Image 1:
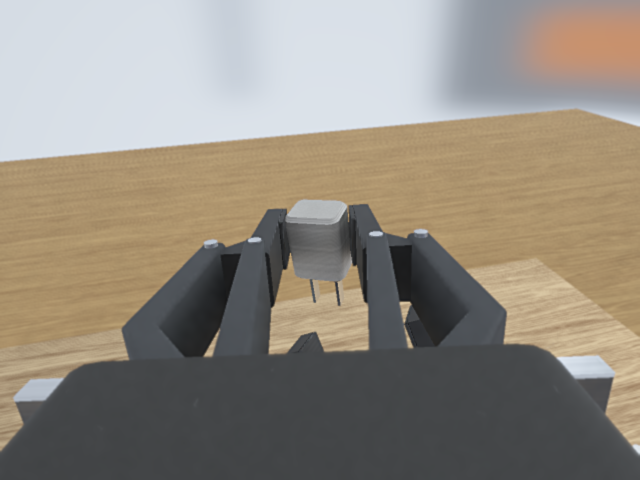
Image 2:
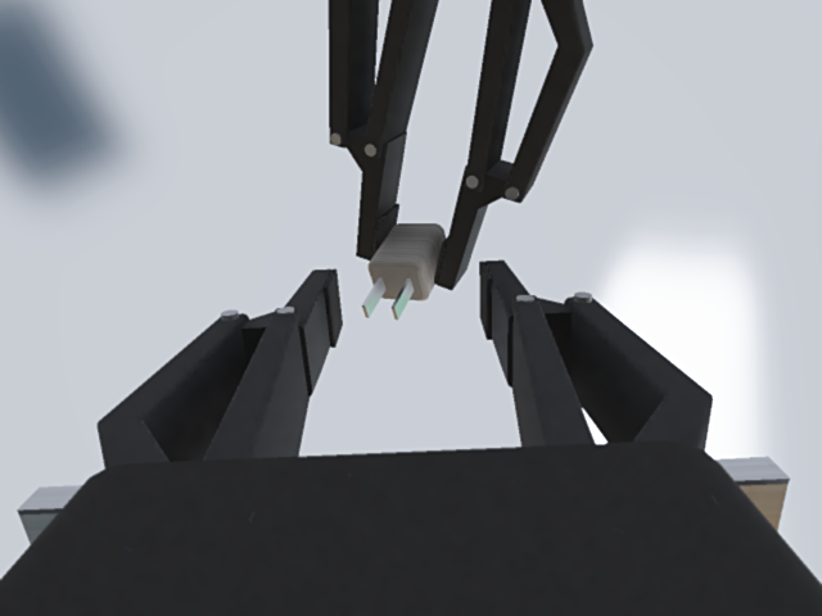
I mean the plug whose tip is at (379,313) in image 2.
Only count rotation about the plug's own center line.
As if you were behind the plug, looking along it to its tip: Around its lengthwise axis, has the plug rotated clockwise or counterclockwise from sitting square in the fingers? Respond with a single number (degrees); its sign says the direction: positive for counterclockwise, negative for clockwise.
-19
